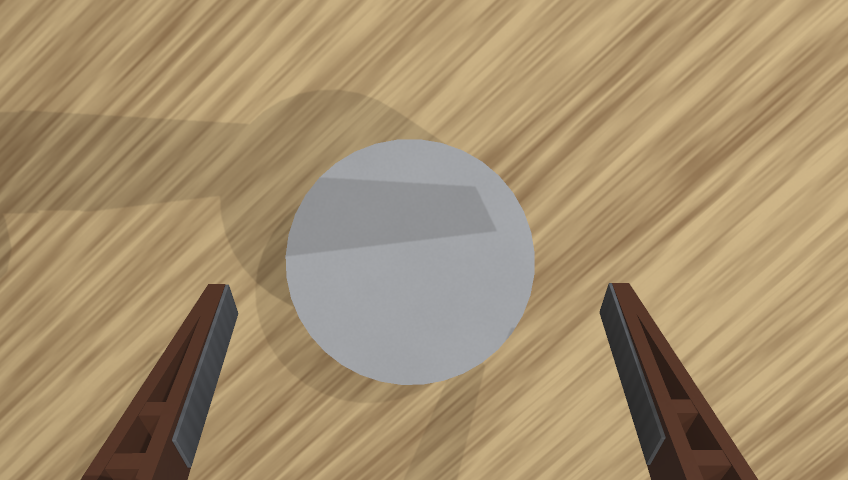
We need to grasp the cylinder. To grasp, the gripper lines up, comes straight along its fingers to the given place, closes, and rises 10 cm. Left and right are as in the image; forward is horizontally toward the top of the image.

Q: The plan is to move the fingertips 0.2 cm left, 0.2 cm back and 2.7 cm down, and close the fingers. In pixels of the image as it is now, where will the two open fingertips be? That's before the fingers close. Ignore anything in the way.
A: (261, 283) and (563, 282)

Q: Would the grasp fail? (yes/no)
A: no
